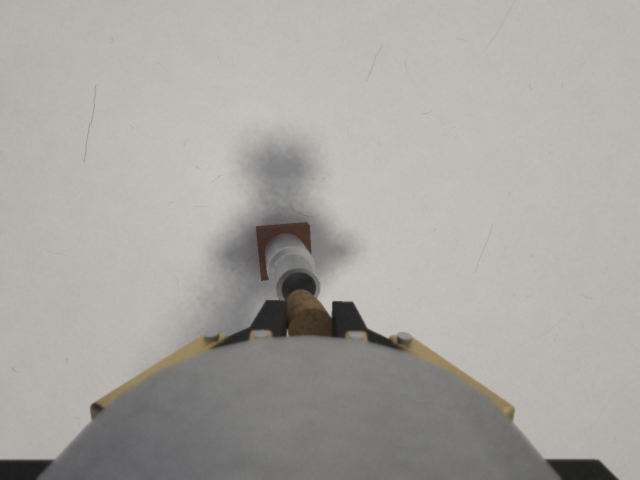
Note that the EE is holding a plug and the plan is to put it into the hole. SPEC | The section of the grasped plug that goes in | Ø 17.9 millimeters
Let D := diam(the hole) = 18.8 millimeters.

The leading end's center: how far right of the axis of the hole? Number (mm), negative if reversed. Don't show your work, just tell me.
-1.9

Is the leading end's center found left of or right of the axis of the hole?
Left

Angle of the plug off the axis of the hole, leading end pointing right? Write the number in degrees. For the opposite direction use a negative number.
-2

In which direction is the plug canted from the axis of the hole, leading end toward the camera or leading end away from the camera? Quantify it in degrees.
Toward, 2 degrees

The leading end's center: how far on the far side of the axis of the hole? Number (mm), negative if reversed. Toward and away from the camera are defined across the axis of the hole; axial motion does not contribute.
0.7

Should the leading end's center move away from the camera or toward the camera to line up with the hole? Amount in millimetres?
Toward, 0.7 mm

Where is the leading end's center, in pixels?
(299,302)

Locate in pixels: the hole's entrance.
(298,288)

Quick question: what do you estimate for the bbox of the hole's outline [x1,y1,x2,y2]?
[281, 272, 315, 305]

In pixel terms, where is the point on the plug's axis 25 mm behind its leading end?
(310,328)

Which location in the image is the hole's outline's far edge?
(304,303)

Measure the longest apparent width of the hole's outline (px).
35 px

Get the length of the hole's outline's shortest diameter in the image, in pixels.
32 px

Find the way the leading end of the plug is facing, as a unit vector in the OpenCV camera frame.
[-0.25, -0.23, 0.94]

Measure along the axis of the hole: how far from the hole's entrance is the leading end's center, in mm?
14.0 mm
